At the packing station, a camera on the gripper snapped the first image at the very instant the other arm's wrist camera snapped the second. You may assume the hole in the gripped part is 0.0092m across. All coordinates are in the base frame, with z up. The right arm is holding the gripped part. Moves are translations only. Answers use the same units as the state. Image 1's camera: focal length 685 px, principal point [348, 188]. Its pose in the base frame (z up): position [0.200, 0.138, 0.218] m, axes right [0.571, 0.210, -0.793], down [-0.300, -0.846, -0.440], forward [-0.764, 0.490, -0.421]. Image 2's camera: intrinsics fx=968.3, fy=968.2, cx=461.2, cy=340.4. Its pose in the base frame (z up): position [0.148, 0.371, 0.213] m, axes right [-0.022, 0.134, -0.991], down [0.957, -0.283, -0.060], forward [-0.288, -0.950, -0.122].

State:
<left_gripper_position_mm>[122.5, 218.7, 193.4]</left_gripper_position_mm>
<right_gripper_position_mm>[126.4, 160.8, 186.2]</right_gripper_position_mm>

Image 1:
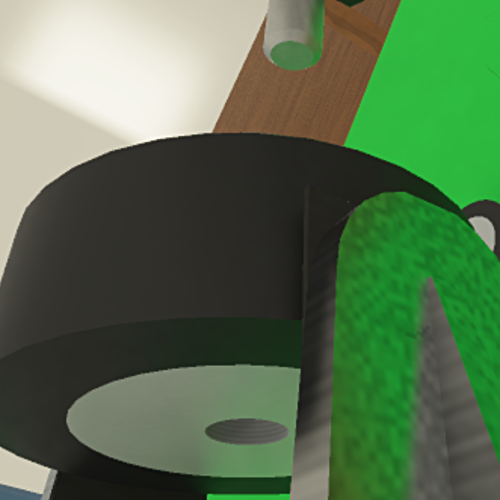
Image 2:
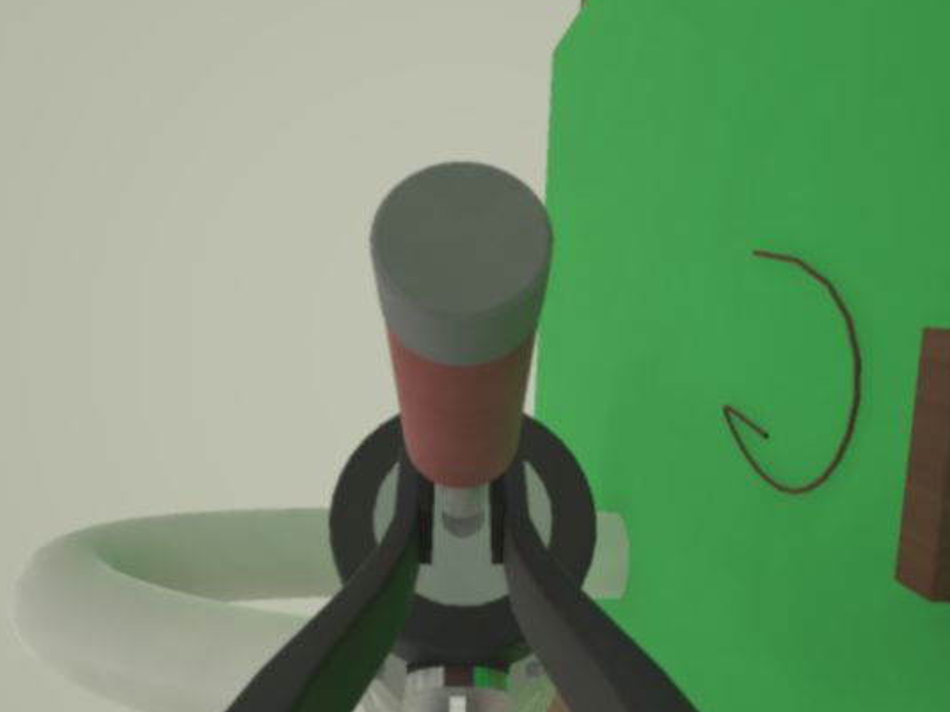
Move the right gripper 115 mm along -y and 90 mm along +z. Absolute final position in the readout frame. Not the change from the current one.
[126.4, 45.8, 276.2]
